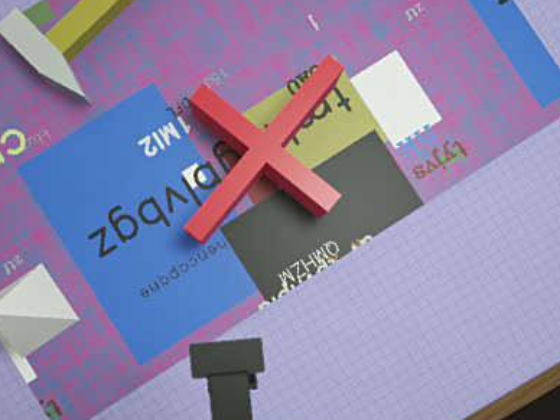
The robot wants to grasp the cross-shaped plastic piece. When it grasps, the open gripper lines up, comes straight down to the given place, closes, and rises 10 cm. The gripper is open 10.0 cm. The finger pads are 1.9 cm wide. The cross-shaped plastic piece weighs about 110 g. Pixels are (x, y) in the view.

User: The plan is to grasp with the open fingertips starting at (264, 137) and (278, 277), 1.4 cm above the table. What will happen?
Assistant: A finger hits the cross-shaped plastic piece on the way in.
